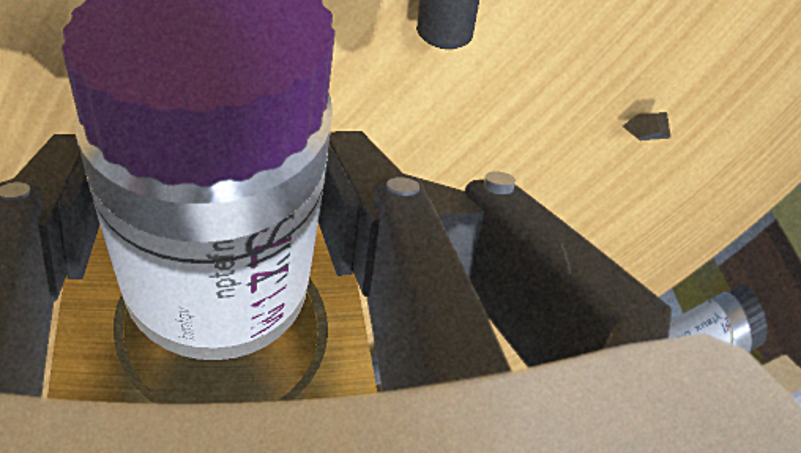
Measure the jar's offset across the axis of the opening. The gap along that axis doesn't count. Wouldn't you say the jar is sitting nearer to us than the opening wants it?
No

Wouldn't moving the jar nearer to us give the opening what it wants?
Yes

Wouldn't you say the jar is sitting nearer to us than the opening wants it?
No

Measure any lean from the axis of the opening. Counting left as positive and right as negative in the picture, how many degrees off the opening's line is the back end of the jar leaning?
2°

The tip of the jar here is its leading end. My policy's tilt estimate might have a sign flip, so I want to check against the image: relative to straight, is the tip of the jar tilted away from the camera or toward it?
The tip is tilted toward the camera.

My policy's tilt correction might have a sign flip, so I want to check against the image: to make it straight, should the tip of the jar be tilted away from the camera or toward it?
The tip should be tilted away from the camera.

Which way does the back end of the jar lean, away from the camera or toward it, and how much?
Away from the camera, 2 degrees.

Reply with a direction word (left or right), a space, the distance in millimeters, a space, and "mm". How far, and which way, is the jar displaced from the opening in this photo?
left 1.3 mm

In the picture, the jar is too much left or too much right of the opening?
Too much left

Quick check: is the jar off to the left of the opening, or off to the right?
It's off to the left.
